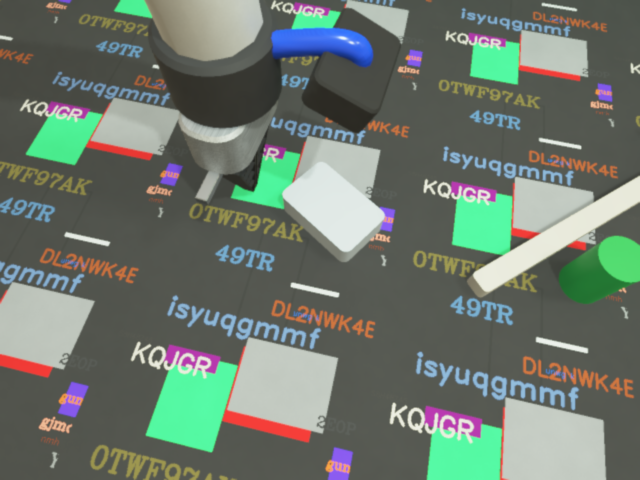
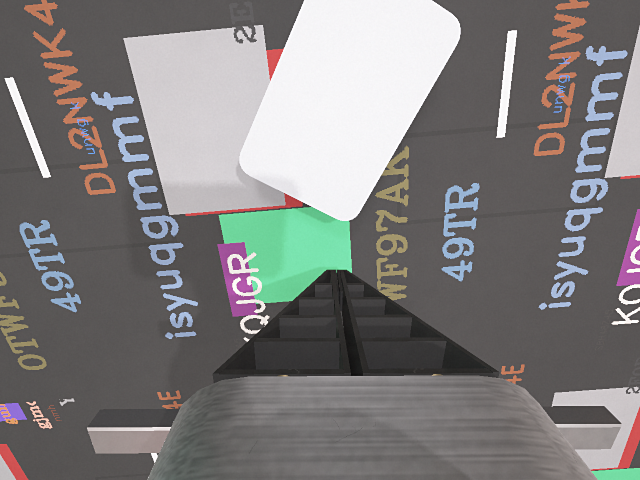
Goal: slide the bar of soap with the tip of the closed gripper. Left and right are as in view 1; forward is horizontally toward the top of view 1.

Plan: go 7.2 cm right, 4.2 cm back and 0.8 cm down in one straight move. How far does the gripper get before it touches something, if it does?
About 2.7 cm
